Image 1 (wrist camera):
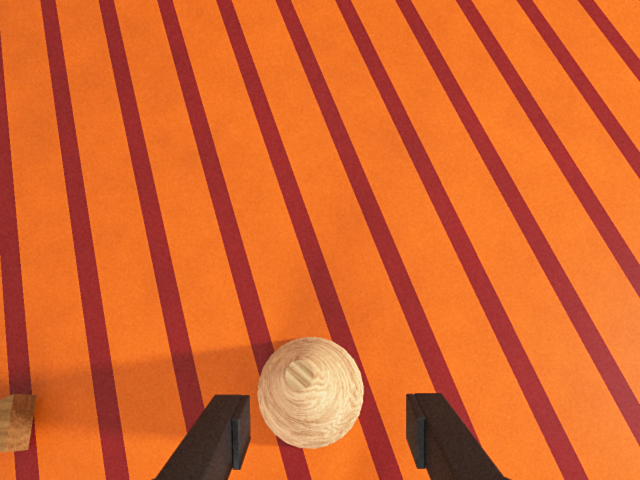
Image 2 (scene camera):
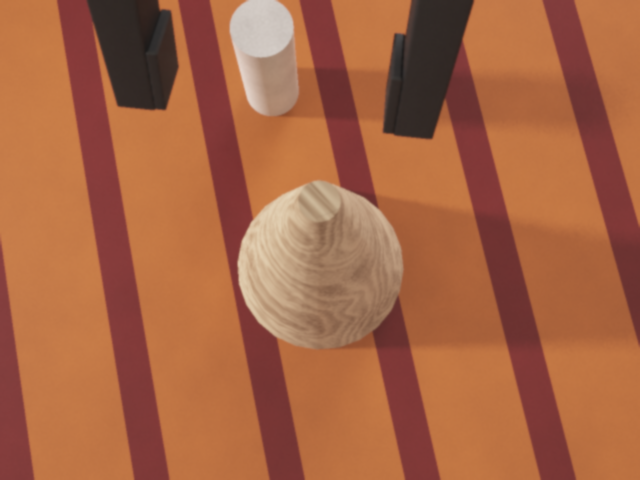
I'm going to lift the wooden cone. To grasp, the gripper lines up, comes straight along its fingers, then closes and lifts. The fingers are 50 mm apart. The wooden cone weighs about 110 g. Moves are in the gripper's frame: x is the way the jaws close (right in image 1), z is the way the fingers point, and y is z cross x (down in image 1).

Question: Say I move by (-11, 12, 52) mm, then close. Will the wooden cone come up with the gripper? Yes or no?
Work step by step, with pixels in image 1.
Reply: Open fingertips: (245, 389) and (358, 388)
Their height above the table: 102 mm
Way in: clear.
The fingers overlap it by 18 mm from their tips.
Width at the pads: 19 mm
Once gripped, the pads press on it about 15° from head-on.
Weight: about 110 g
Center of mass: (308, 387)
The pads can hold that.
Answer: Yes
